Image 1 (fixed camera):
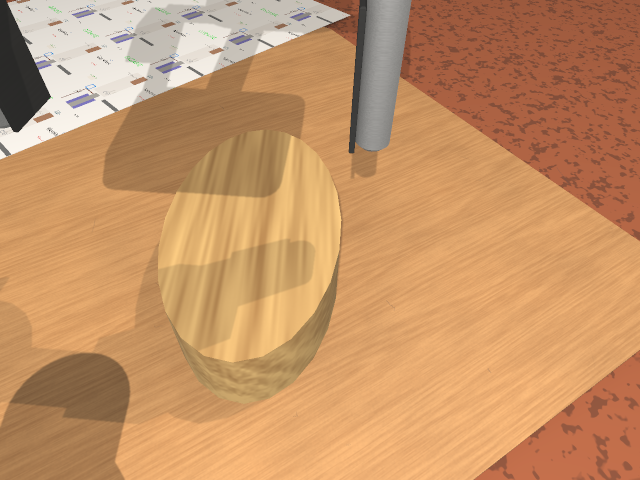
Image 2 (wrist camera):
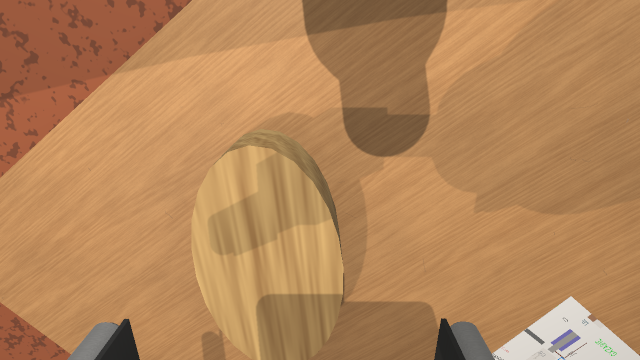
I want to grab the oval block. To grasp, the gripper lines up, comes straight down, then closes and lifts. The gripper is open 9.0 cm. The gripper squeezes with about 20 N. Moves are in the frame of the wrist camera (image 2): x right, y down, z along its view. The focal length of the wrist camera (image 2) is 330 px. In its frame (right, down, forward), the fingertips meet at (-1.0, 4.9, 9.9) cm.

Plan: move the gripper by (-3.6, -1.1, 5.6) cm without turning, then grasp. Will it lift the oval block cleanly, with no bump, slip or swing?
No.

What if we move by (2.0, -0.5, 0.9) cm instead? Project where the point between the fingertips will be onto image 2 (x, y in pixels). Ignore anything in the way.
(349, 312)
